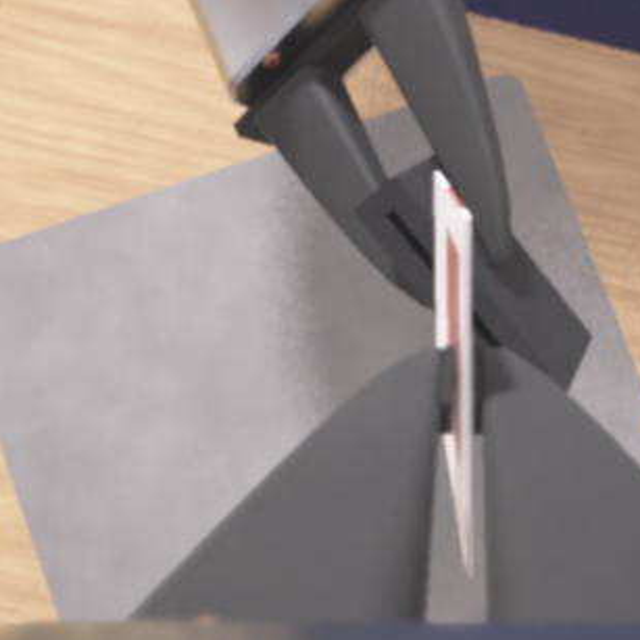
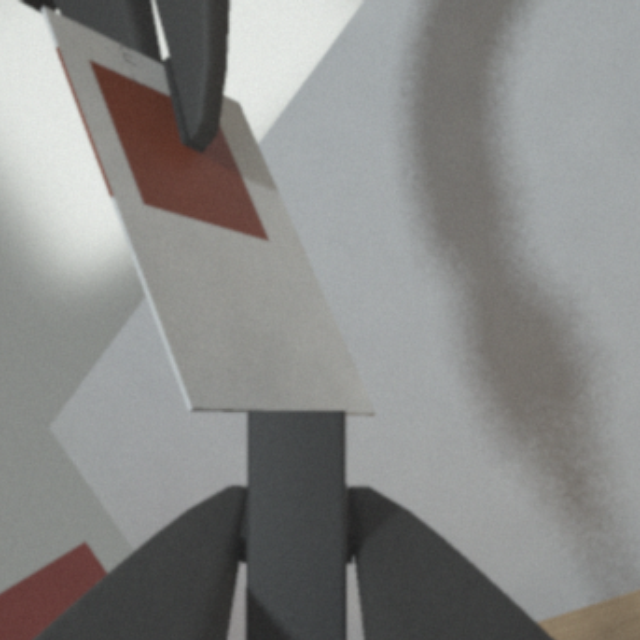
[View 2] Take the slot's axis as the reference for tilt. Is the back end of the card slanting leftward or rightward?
It slants leftward.

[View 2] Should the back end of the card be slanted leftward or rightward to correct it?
It should be slanted rightward.

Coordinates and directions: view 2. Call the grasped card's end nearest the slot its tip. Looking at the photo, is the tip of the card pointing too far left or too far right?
It's pointing too far right.

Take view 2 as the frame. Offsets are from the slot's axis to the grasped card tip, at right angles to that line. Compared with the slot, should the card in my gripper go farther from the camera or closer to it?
It should go farther from the camera.

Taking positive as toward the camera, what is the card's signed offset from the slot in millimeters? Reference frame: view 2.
+7.0 mm

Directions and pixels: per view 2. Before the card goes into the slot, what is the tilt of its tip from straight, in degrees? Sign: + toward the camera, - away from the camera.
+9°

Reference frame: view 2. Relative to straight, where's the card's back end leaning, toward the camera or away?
It's leaning away from the camera.

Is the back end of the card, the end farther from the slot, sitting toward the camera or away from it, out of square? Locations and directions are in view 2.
Away from it
